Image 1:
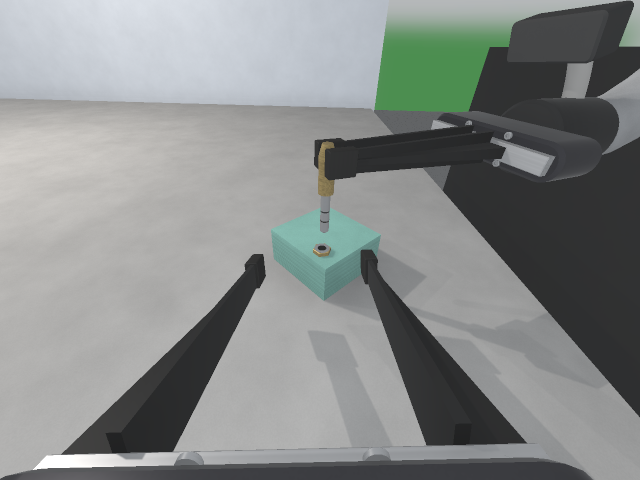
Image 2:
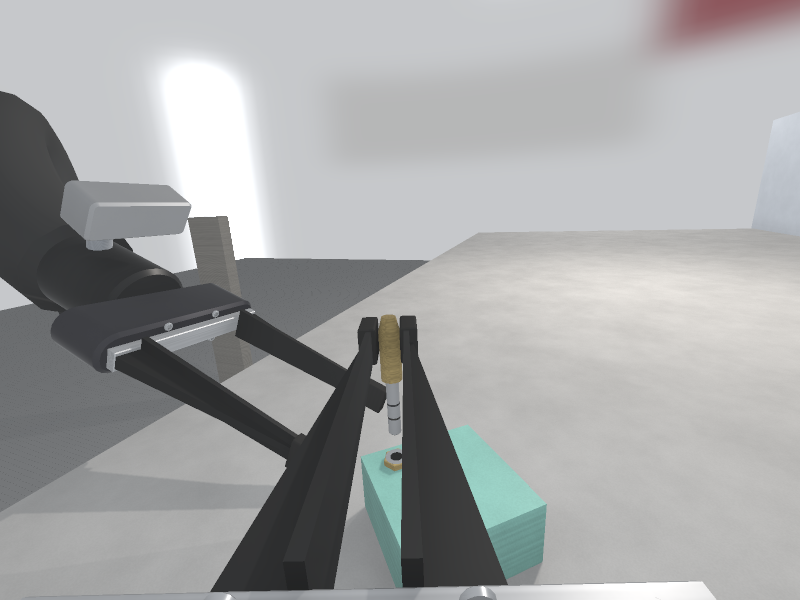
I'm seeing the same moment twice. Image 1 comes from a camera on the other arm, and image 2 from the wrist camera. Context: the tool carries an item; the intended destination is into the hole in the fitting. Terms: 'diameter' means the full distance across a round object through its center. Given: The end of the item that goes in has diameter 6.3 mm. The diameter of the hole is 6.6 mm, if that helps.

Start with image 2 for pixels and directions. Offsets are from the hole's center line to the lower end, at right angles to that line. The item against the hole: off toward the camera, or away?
toward the camera
